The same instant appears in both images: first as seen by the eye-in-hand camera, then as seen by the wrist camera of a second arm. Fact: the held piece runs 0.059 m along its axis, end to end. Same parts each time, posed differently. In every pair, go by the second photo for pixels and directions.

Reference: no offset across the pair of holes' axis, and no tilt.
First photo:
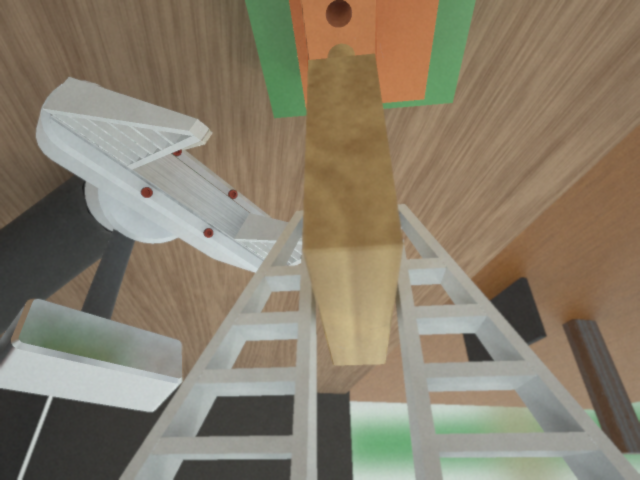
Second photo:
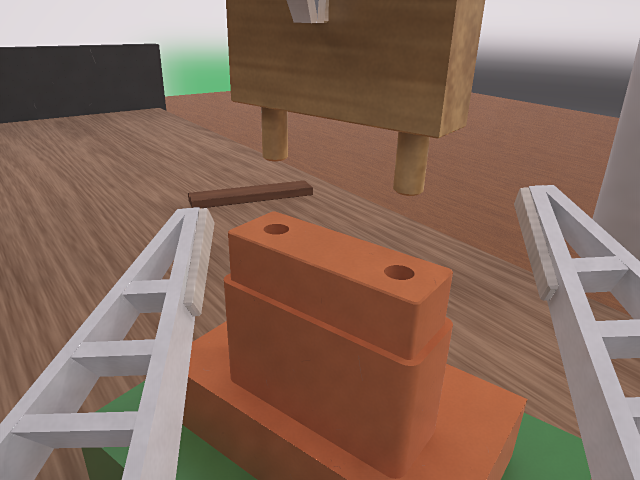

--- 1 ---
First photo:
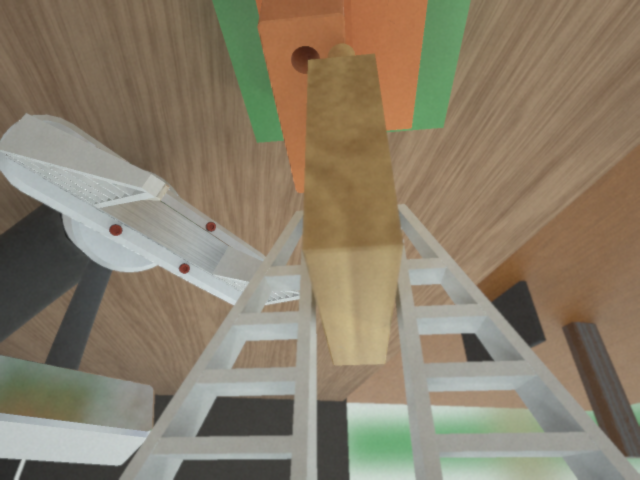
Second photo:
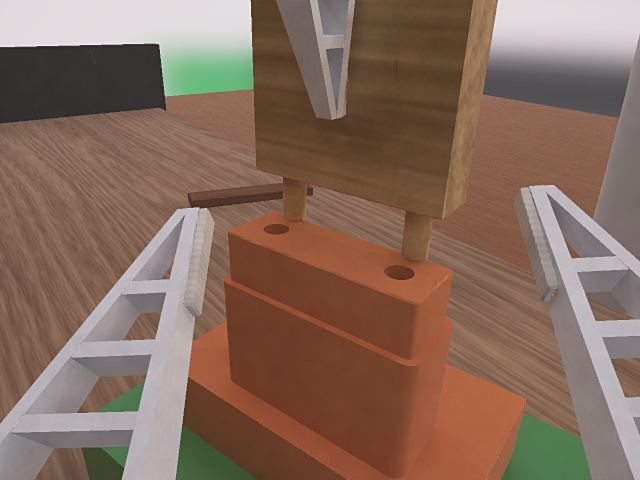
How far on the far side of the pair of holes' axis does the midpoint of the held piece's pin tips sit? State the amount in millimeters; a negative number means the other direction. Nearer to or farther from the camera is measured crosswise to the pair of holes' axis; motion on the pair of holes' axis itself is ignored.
7.4
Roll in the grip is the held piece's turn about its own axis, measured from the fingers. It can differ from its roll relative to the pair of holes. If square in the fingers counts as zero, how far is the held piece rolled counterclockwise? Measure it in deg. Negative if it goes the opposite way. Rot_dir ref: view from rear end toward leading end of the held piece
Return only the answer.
0
